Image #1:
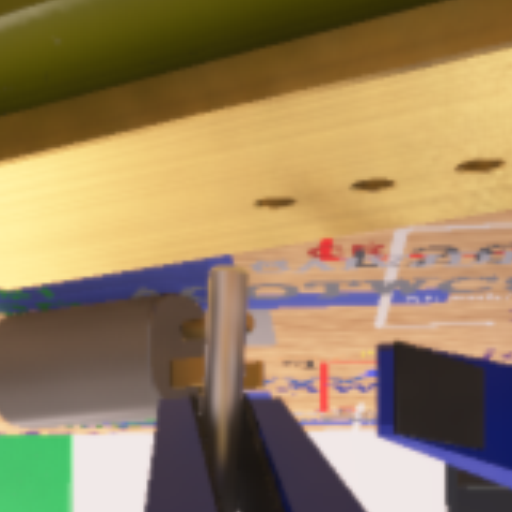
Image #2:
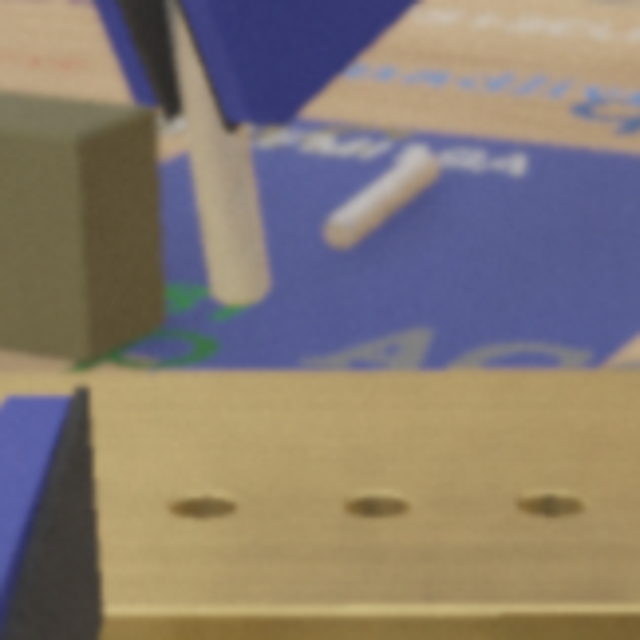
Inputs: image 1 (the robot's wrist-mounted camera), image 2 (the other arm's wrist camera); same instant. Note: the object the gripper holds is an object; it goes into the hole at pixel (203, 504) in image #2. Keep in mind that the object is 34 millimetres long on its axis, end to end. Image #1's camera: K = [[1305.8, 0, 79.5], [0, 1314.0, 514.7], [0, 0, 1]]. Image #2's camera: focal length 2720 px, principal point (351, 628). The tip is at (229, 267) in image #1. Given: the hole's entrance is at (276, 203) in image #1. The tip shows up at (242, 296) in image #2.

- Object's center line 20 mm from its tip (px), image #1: (219, 464)
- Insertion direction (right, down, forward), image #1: [0.00, -1.00, 0.04]

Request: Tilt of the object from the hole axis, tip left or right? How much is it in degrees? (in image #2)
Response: Right, 7°

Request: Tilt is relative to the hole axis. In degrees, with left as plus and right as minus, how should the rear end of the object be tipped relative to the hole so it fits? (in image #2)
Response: -7°
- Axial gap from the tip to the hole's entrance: 10.1 mm
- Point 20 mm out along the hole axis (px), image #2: (193, 211)
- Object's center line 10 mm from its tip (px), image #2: (221, 160)
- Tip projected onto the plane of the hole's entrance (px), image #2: (246, 433)
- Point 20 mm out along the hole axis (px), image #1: (276, 383)

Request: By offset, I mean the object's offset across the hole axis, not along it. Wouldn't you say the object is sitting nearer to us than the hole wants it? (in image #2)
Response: No

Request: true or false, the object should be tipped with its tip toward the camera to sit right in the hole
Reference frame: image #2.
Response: true
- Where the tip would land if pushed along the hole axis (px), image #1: (229, 168)

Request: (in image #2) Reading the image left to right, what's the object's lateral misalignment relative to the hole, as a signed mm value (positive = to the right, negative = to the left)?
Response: +3.1 mm

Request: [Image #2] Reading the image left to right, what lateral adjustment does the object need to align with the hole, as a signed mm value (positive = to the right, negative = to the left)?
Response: -3.1 mm
